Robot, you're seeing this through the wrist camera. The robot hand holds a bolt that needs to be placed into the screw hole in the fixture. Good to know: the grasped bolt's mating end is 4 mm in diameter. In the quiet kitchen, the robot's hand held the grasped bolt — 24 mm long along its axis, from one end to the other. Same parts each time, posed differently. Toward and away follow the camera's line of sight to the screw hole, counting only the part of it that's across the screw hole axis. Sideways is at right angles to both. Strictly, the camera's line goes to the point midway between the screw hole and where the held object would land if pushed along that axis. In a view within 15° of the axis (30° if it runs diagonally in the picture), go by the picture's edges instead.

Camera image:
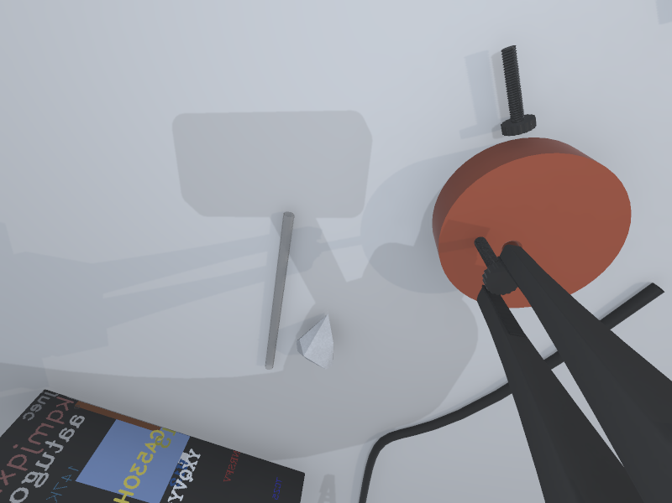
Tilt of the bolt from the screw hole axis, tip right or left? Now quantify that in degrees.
left, 3 deg

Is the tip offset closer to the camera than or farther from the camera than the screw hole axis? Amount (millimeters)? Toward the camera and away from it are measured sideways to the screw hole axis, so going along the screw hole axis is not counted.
closer, 8.1 mm

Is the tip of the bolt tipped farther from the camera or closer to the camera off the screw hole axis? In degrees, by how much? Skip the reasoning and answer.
farther, 2 deg
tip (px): [480, 241]
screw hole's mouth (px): [511, 249]
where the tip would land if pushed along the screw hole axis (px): [479, 241]

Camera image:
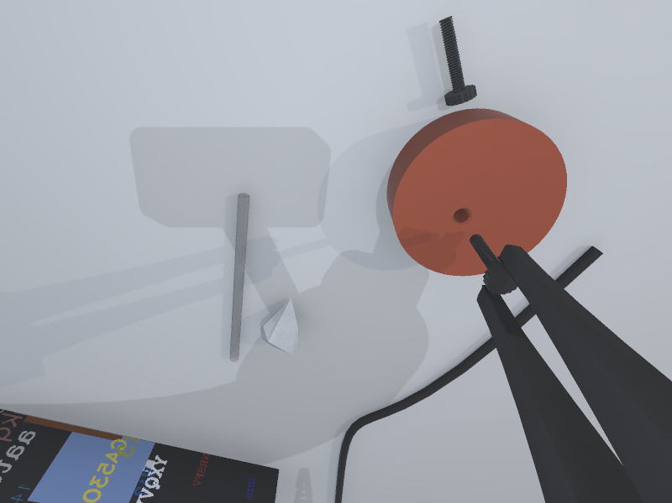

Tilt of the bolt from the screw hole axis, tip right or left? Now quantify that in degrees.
0 deg

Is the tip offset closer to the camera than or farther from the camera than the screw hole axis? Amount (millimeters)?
farther, 4.5 mm

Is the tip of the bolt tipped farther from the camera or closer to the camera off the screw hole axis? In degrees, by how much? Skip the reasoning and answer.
0 deg
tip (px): [475, 239]
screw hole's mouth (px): [461, 216]
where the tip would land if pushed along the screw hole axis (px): [466, 226]

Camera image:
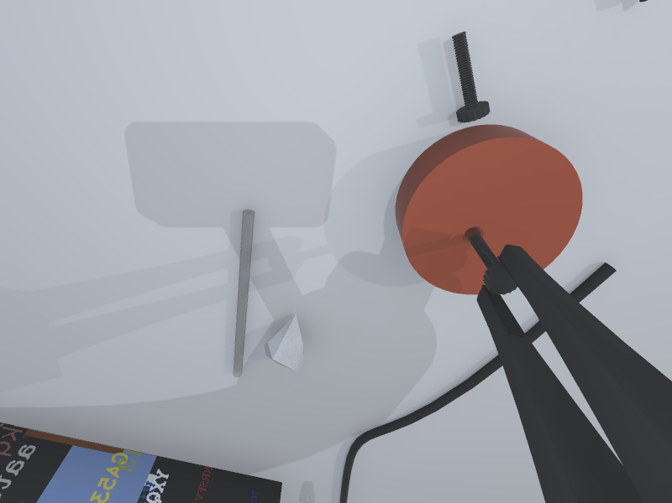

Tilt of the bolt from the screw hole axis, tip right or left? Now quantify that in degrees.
0 deg

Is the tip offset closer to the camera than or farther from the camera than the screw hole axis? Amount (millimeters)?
0.0 mm

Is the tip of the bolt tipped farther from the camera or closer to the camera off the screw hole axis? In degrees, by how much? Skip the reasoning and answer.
0 deg
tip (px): [475, 239]
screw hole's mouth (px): [473, 235]
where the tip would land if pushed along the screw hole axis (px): [473, 235]

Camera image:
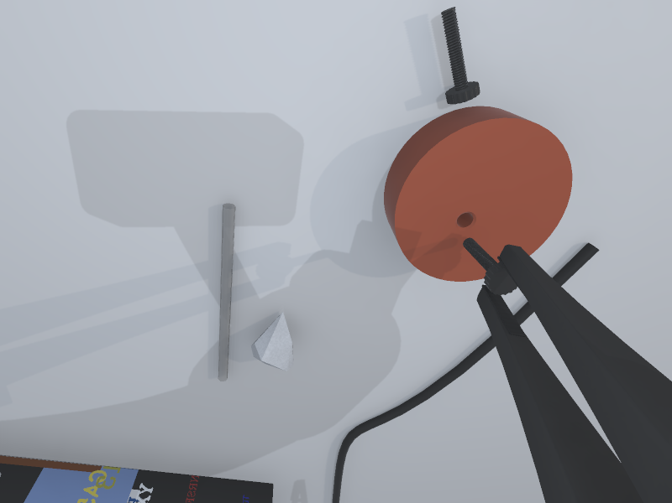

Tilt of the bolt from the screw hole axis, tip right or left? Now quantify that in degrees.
left, 4 deg

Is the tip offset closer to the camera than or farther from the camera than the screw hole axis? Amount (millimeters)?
farther, 5.7 mm

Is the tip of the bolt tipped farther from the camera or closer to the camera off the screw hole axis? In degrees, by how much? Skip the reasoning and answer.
farther, 3 deg
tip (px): [468, 242]
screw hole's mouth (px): [465, 221]
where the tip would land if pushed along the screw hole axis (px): [465, 238]

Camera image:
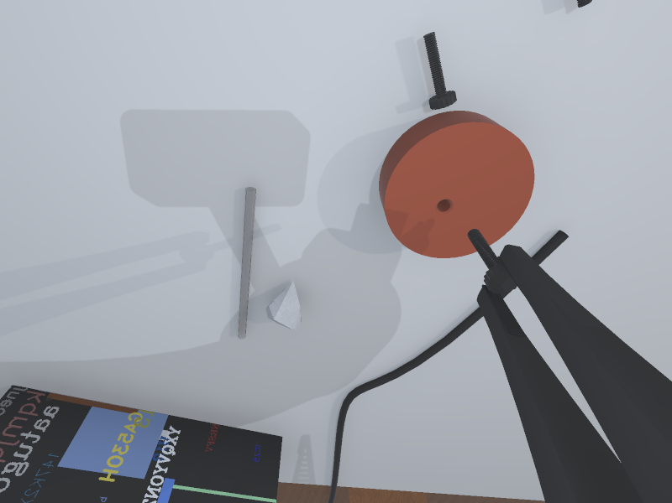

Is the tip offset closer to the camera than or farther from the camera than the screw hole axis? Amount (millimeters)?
closer, 2.5 mm

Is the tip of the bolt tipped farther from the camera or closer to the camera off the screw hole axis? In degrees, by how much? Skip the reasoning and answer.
closer, 4 deg
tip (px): [473, 233]
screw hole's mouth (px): [444, 206]
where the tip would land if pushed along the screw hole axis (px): [449, 197]

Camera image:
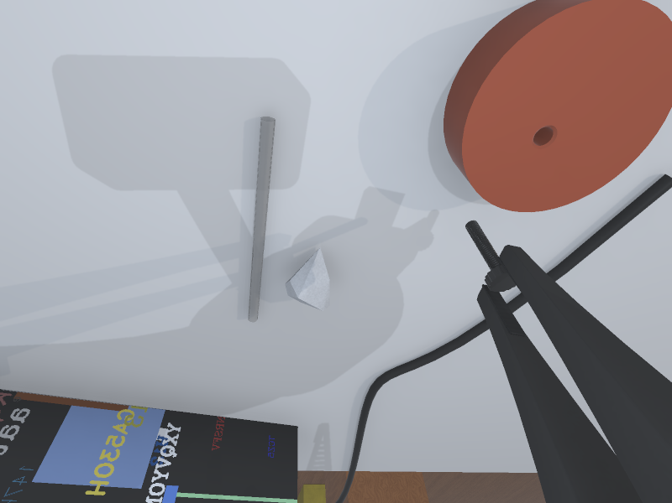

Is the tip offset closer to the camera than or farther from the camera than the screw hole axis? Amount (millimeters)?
farther, 5.8 mm

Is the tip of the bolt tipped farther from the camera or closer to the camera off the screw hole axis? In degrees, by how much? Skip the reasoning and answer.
closer, 9 deg
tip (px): [471, 224]
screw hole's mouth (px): [544, 137]
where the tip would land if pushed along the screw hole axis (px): [467, 218]

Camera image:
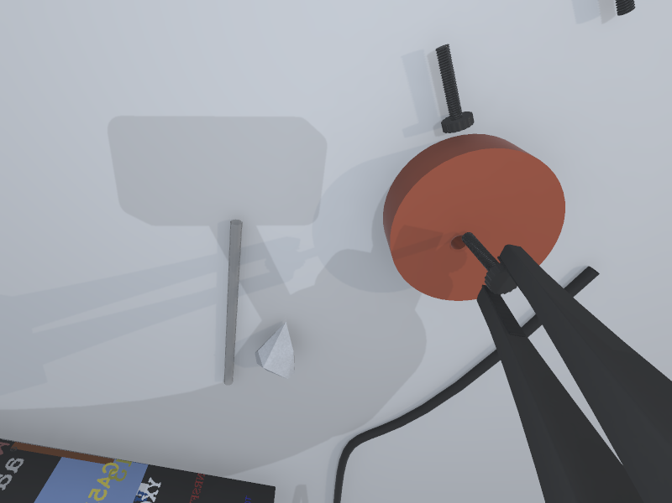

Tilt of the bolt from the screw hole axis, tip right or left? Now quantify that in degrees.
left, 4 deg

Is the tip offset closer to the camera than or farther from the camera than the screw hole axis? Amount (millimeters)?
closer, 2.6 mm

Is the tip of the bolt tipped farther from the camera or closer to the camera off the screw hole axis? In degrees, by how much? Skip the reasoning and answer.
closer, 6 deg
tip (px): [467, 236]
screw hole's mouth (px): [459, 243]
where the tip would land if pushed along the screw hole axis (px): [464, 233]

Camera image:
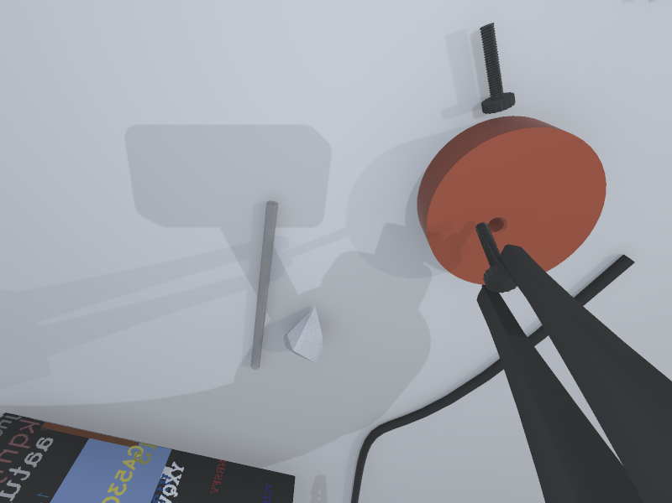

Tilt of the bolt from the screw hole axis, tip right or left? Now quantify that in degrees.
right, 10 deg

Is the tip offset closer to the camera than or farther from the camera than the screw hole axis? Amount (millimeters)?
closer, 7.2 mm

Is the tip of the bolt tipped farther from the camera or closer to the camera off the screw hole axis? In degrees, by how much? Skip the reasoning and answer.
closer, 8 deg
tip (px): [481, 226]
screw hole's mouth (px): [496, 226]
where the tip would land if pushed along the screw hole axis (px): [475, 218]
